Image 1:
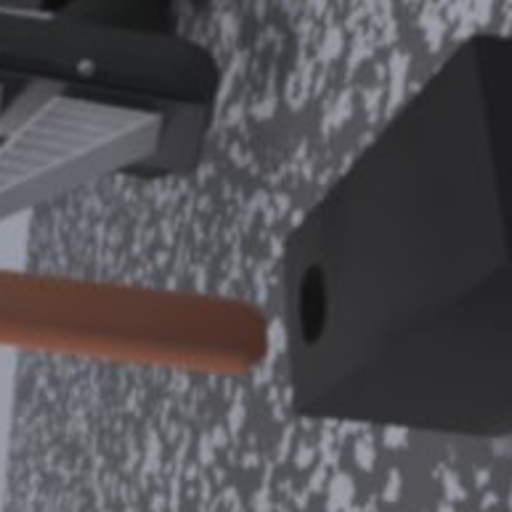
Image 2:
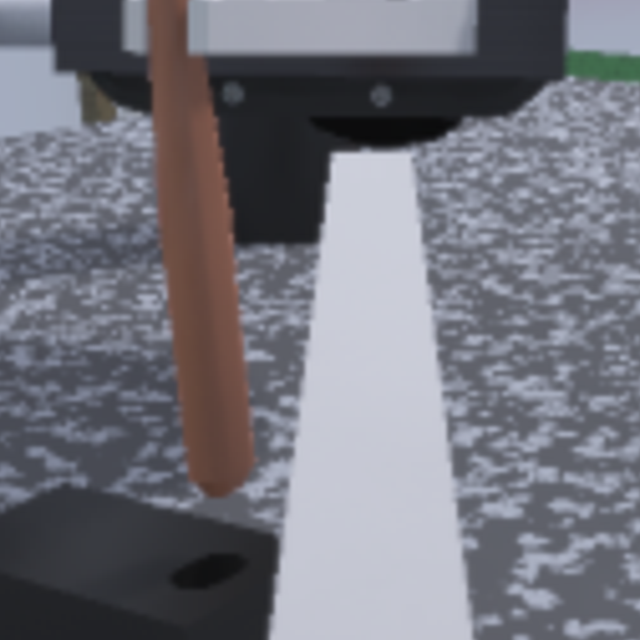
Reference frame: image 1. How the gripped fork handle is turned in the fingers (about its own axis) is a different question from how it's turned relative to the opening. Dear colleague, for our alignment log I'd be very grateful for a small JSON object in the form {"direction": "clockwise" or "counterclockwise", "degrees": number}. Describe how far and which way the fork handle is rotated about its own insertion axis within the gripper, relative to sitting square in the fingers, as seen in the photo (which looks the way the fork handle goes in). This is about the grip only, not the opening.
{"direction": "clockwise", "degrees": 22}
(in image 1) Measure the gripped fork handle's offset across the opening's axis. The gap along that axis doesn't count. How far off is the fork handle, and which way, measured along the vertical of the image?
7.2 mm toward the bottom
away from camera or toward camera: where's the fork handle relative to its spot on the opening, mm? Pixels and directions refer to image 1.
toward camera, 7.5 mm
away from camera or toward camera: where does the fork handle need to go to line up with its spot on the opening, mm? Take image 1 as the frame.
away from camera, 7.5 mm
